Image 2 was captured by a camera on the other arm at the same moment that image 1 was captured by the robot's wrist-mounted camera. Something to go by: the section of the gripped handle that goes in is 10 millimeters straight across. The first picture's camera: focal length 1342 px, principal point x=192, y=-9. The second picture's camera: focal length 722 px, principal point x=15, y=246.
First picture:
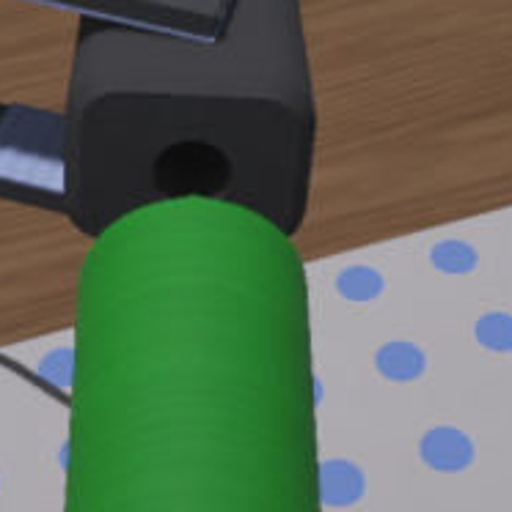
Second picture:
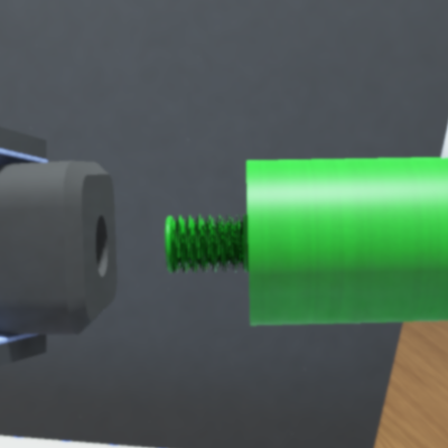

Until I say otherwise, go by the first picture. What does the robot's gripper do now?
It's lined up and straight, so slide it straight in.
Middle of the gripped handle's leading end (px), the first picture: x=192, y=226
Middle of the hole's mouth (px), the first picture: x=191, y=174
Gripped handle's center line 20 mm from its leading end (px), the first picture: x=192, y=333
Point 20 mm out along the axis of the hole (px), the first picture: x=191, y=269
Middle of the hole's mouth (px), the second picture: x=102, y=245
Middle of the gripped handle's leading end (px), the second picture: x=168, y=244
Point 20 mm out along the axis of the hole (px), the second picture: x=221, y=243
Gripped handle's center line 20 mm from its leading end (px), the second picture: x=294, y=242
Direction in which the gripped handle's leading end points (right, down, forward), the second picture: [-0.95, 0.02, 0.31]
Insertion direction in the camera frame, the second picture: [-0.95, 0.02, 0.31]
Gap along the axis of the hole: 11 mm
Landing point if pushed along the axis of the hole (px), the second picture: x=102, y=245
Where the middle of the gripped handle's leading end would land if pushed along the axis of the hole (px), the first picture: x=192, y=175
